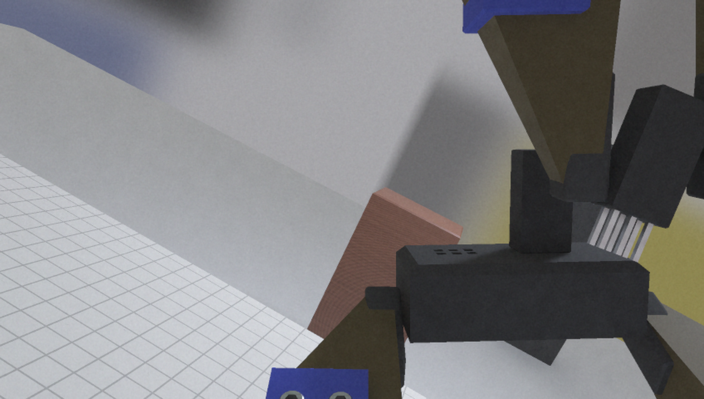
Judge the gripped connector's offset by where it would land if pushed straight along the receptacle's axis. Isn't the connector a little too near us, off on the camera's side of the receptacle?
Yes
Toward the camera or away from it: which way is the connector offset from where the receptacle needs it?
Toward
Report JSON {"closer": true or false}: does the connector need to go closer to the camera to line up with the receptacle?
{"closer": false}
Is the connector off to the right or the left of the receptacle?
It's off to the right.
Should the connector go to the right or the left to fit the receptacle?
It should go to the left.
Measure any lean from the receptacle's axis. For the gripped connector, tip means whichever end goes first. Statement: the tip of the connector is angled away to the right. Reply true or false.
false
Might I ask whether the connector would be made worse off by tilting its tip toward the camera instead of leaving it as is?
Yes
